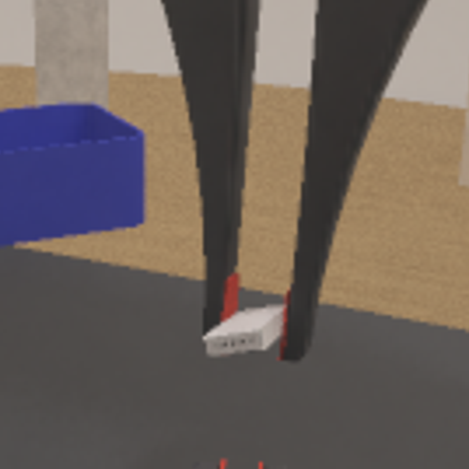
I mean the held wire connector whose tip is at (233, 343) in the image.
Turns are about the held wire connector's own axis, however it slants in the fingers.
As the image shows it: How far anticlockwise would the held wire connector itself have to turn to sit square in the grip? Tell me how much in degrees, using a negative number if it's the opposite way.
-19.1
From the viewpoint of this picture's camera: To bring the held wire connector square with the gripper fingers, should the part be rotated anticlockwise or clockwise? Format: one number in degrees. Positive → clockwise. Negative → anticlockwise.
19.1
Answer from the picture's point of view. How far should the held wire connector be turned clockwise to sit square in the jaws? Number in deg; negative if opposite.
19.1
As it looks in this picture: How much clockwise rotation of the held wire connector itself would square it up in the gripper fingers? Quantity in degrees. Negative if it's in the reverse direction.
19.1
